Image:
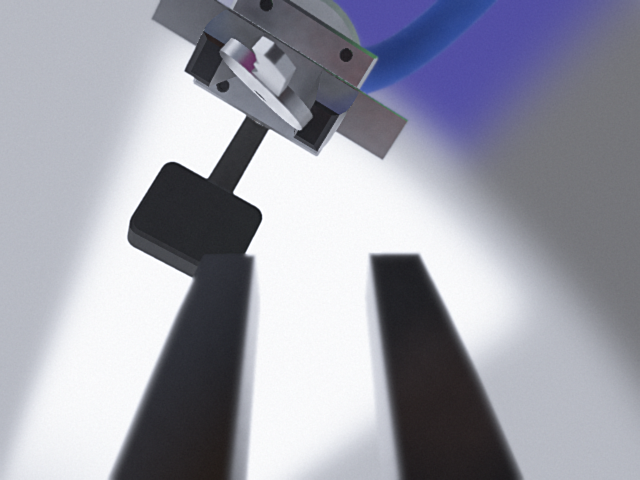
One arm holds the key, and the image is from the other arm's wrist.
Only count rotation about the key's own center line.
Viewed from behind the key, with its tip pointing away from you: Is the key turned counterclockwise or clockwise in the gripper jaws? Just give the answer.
Counterclockwise
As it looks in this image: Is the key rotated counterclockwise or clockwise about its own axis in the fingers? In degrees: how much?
Clockwise, 12 degrees
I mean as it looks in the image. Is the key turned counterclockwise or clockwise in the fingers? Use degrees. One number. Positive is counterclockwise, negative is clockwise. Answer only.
-12
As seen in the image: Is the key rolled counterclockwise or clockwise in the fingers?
Clockwise
